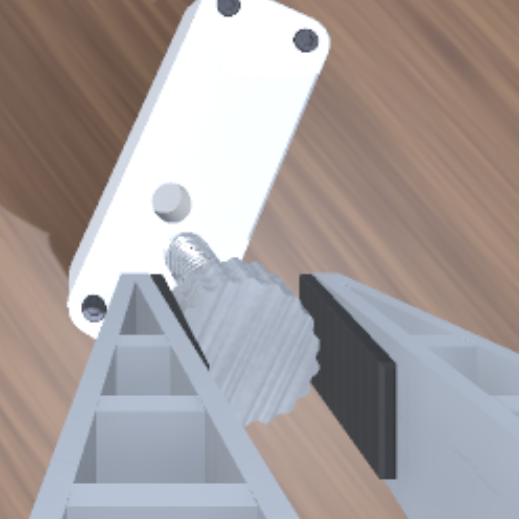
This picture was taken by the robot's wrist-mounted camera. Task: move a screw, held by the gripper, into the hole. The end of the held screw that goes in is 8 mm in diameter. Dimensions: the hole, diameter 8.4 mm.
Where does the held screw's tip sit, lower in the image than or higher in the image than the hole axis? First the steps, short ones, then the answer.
Leading end at [186, 254], hole at [171, 202]
Gap along the axis ≈ 37.1 mm
Pushed straight in, it lands at [162, 222]
Its miss has a component of 20.0 px toward the bottom of the picture
Scale that way ≈ 4.89 px/mm
Offset = 20.0 / 4.89 = 4.1 mm
Answer: lower
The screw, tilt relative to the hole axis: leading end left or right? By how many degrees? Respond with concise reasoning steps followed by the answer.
Leading end at [186, 254]
30 mm back along its center line: [245, 350]
If it were straight, that would be at [218, 296]
The difference has a component of 24.9 px right
At about 7.83 px/mm, that's 24.9 / 7.83 = 3.2 mm
Its tail end leans asin(3.2 / 30) = 6° that way, so its leading end points left
Answer: 6° left
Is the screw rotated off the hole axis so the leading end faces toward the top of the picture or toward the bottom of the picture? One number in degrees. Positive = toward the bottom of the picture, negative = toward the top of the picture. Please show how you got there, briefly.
Leading end at [186, 254]
30 mm back along its center line: [245, 350]
If it were straight, that would be at [218, 296]
The difference has a component of 55.3 px toward the bottom of the picture
At about 8.3 px/mm, that's 55.3 / 8.3 = 6.7 mm
Its tail end leans asin(6.7 / 30) = 13° that way, so its leading end points toward the top of the picture
Answer: -13
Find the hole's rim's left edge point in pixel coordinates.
[152, 202]
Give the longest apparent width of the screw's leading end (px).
45
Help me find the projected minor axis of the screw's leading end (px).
45
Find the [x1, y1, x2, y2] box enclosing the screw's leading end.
[164, 231, 209, 276]
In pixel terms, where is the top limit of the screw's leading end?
[186, 231]
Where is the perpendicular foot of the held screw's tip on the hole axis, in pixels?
[198, 228]
